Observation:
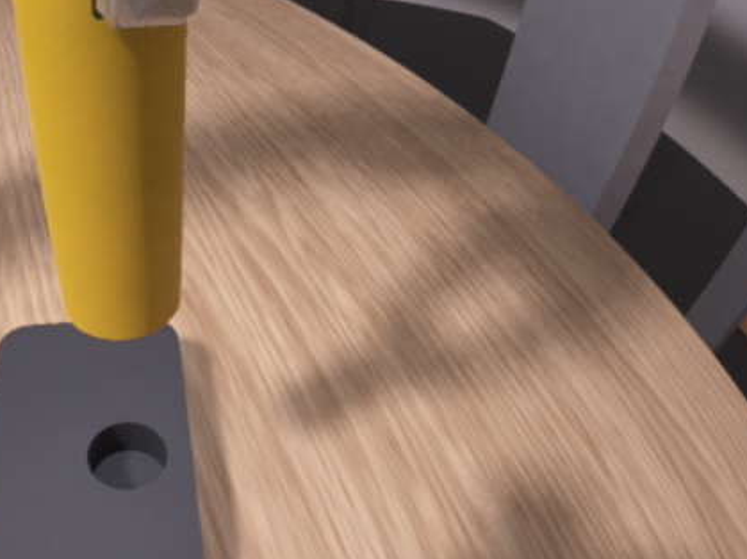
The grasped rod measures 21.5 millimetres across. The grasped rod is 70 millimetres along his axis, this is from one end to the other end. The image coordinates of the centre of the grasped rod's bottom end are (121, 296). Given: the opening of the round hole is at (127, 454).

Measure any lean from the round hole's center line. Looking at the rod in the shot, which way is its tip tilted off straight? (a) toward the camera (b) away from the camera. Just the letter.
b
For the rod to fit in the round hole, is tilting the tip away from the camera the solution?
No
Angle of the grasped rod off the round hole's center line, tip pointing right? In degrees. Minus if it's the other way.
1
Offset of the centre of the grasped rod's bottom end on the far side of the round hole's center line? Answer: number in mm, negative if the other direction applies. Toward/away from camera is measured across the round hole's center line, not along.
-6
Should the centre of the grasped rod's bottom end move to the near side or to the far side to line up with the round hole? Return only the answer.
far side
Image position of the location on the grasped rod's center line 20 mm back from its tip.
(114, 206)
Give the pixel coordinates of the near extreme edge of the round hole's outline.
(129, 489)
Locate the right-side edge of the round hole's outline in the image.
(167, 451)
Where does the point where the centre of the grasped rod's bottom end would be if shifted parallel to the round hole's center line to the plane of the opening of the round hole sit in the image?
(133, 473)
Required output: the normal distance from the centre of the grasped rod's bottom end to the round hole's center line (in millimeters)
6 mm
